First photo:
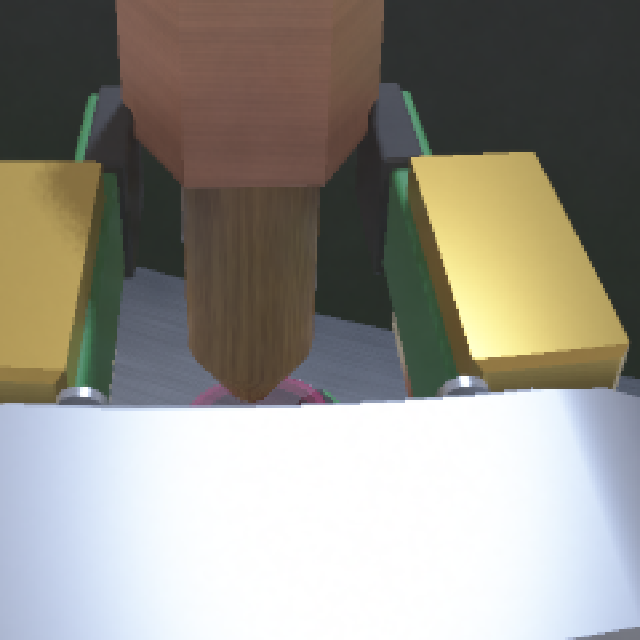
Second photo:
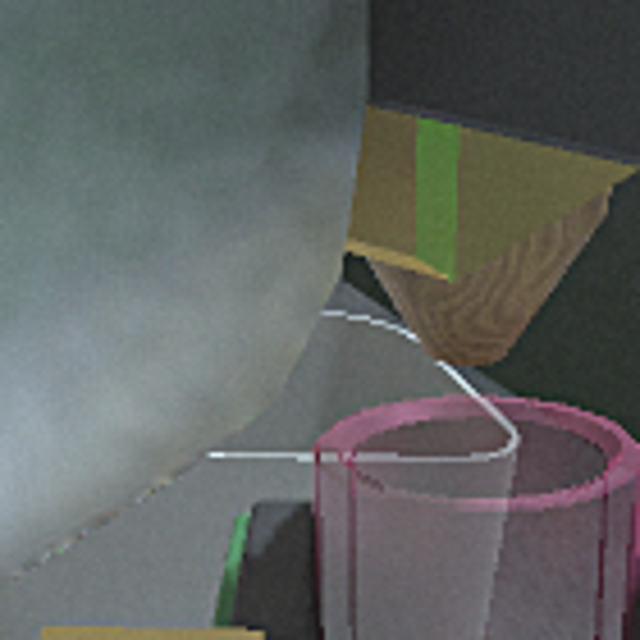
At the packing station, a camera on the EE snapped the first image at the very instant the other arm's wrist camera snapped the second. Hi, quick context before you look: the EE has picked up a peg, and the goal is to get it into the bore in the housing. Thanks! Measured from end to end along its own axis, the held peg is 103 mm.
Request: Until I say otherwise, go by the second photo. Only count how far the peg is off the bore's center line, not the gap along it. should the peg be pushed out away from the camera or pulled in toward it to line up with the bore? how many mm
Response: pushed out away from the camera, 2.0 mm
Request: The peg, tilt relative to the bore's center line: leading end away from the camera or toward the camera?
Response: away
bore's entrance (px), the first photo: (255, 417)
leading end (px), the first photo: (250, 388)
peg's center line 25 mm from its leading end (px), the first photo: (250, 286)
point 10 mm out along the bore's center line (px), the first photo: (249, 377)
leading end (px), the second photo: (465, 347)
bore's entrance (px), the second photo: (478, 445)
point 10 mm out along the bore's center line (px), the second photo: (480, 330)
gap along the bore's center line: 9.2 mm
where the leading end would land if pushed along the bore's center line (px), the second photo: (463, 453)
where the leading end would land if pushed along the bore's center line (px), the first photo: (255, 425)
